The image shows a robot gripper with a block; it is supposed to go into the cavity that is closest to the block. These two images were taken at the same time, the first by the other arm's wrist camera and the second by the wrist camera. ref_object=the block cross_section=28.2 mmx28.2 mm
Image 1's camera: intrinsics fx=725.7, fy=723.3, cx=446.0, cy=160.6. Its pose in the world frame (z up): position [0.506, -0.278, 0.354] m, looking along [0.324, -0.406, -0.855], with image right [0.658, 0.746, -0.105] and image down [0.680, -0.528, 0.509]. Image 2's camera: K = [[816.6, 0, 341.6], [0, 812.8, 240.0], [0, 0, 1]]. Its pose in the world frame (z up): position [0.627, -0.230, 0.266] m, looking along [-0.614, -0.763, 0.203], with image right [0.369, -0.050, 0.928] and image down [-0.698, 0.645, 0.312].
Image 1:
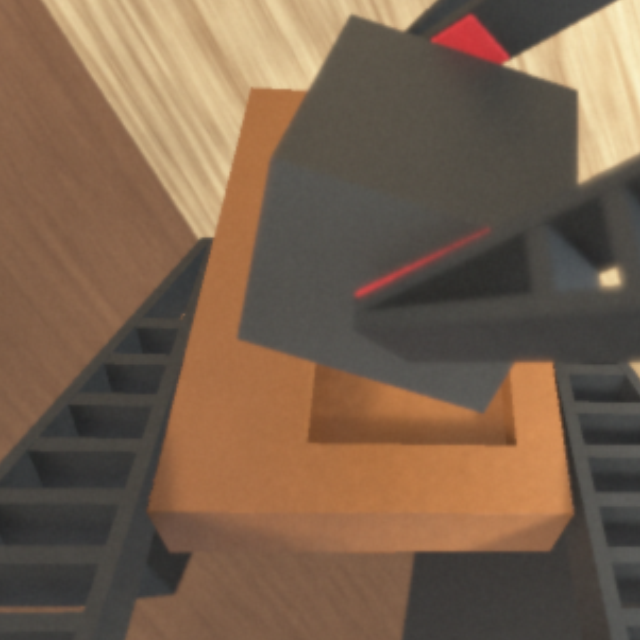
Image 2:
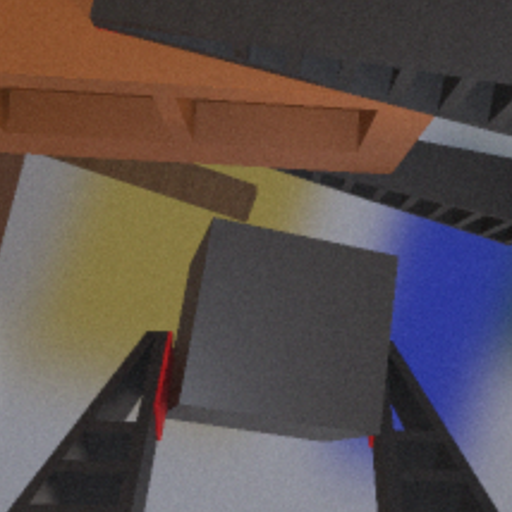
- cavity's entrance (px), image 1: (411, 348)
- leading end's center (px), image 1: (387, 282)
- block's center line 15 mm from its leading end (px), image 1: (419, 197)
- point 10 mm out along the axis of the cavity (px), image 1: (416, 311)
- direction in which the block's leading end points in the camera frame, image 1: [-0.29, 0.74, 0.61]
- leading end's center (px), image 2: (286, 260)
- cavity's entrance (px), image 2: (276, 128)
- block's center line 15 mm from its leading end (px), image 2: (273, 351)
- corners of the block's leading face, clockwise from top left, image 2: (213, 216), (398, 255), (343, 294), (189, 264)
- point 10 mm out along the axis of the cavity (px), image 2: (273, 190)
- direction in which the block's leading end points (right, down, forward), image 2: [0.12, -0.94, 0.31]
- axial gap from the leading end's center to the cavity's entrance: 20.7 mm
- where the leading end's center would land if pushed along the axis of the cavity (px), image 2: (292, 135)
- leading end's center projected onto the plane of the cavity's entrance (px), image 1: (382, 364)

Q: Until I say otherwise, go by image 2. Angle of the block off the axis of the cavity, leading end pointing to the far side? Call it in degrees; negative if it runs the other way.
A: 11

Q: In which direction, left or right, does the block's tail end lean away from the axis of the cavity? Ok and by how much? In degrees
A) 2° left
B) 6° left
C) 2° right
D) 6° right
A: B

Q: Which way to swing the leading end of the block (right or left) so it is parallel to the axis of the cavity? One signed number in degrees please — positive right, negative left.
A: -6

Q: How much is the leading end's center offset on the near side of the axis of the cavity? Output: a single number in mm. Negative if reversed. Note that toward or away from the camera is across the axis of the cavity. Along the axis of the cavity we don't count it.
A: -4.2

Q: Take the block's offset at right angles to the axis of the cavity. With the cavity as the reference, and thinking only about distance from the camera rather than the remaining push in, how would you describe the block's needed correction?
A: Closer to the camera

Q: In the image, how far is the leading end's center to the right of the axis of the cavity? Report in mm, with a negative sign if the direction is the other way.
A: 2.7

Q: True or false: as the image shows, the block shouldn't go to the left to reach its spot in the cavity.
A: False

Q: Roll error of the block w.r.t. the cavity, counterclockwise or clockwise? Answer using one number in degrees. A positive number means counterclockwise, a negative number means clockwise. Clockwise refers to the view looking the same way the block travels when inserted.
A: -11

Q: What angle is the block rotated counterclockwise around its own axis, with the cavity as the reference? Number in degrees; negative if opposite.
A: -11

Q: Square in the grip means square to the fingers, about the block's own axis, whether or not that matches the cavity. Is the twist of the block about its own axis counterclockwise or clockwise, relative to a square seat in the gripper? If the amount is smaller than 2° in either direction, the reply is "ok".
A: clockwise

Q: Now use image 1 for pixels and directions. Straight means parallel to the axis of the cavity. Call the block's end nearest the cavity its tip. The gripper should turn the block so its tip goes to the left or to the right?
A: So the tip goes to the right.

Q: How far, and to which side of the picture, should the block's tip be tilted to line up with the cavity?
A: 11° to the right

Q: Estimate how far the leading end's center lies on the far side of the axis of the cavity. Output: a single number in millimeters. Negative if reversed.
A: -3.0
